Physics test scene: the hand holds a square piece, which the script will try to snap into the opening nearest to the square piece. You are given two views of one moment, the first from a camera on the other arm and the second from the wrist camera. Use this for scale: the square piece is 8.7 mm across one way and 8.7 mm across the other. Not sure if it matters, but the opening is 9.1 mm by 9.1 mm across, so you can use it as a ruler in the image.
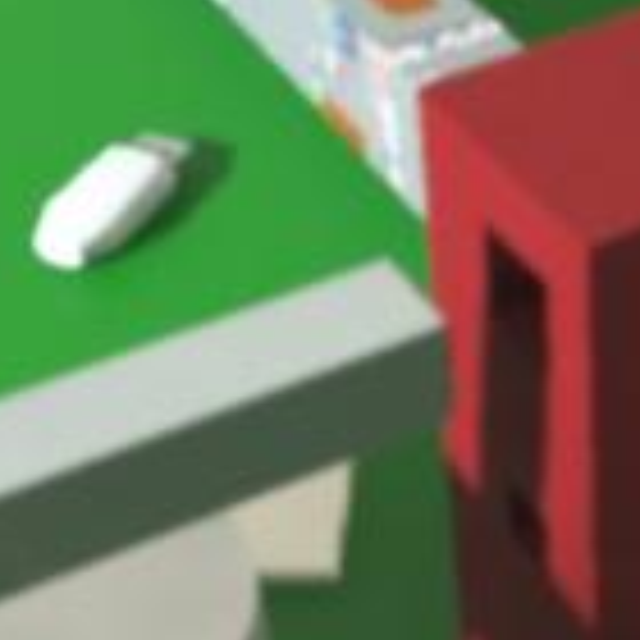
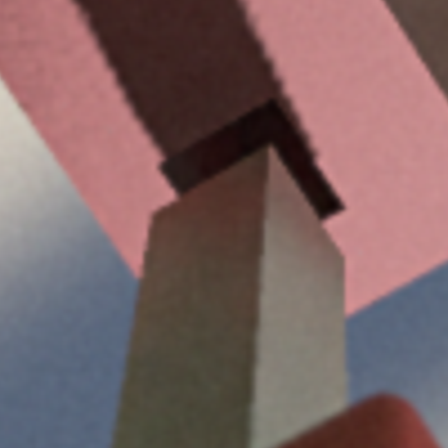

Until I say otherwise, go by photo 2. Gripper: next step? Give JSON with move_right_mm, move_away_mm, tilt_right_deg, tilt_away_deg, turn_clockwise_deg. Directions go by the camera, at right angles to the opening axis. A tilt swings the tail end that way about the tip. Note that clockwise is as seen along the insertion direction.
{"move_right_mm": 0.0, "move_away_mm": 0.0, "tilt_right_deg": 0, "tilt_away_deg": 0, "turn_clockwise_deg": 0}
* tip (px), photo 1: (426, 336)
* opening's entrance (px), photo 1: (517, 301)
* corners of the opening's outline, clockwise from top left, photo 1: (483, 220), (547, 284), (551, 382), (489, 317)
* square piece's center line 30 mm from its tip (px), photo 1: (22, 491)
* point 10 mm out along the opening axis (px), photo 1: (395, 349)
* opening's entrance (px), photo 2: (251, 187)
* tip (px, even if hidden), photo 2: (248, 231)
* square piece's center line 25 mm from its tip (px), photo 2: (234, 412)
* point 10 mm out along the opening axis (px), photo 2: (246, 246)
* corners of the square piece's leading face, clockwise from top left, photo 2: (163, 212), (267, 152), (332, 250), (229, 308)
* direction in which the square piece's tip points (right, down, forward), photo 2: [0.04, -0.31, 0.95]
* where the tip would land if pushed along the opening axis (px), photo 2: (252, 187)
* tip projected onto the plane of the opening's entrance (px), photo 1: (517, 301)
